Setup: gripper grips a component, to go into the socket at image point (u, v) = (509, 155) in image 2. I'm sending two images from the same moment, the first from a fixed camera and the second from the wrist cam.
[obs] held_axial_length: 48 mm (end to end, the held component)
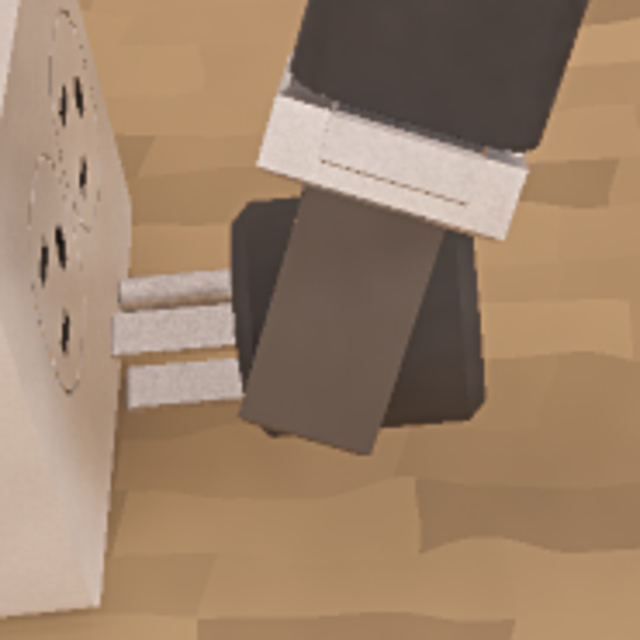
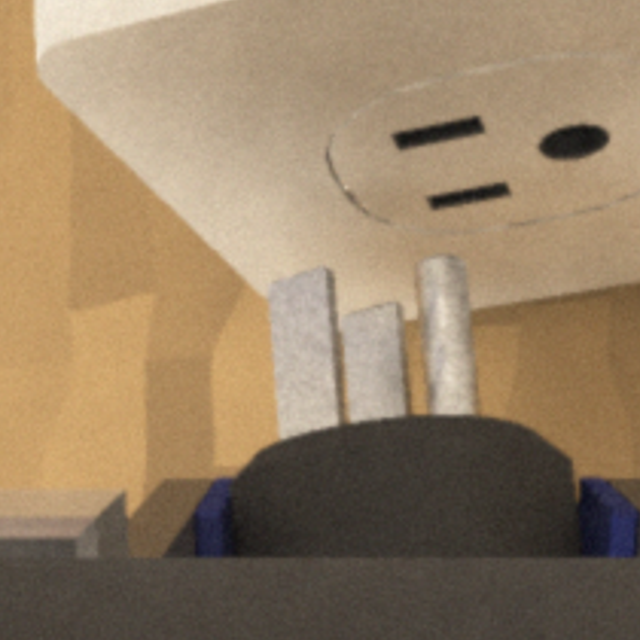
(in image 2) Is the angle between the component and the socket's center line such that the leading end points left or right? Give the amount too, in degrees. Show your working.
Leading end at (383, 278)
20 mm back along its center line: (402, 488)
If it were straight, that would be at (397, 487)
The difference has a component of 4.7 px right
At about 10.97 px/mm, that's 4.7 / 10.97 = 0.4 mm
Its tail end leans asin(0.4 / 20) = 1° that way, so its leading end points left
Answer: left, 1°

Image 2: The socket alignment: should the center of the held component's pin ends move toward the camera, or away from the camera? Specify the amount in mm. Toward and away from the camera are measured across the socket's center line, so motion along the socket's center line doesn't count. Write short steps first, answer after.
Image 2: leading end at (383, 278), socket at (509, 155)
Image 1: leading end at (119, 332), socket at (57, 274)
Let g be the gap along the axis, d the offset away from image 2's camera, and s the offset to the right in image 2
s ≈ -12.3 mm
In image 2 it looks 9.3 mm out along the axis: 0.89 g + 0.46 d + 0.03 s = 9.3
In image 1 it looks 8.6 mm across the axis (down is positive): 0.89 d - 0.46 s = 8.6
Solving: g = 9.2 mm, d = 3.3 mm
Answer: toward, 3.3 mm

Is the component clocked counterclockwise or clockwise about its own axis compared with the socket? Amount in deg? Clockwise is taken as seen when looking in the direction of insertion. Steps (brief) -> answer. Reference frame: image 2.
Across its leading end, its midline runs from (310, 300) to (462, 255)
Matched to the socket, that would run from (301, 293) to (469, 262)
So it's rolled about 15° counterclockwise
Answer: counterclockwise, 15°

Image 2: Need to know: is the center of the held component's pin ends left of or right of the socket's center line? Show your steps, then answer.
Leading end at (383, 278), socket at (509, 155)
Gap along the axis ≈ 9.2 mm
Pushed straight in, it lands at (377, 186)
Its miss has a component of 133.4 px left
Scale that way ≈ 10.83 px/mm
Offset = 133.4 / 10.83 = 12.3 mm
Answer: left
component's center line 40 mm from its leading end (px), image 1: (416, 306)
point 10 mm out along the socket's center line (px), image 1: (129, 265)
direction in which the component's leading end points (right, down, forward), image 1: [-1.00, 0.08, 0.02]
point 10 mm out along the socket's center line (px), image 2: (517, 259)
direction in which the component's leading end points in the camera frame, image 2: [-0.08, -0.99, 0.11]
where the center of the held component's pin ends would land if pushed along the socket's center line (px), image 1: (52, 340)

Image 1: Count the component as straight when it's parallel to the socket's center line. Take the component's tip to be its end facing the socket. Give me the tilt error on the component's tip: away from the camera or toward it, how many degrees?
Toward the camera, 2°
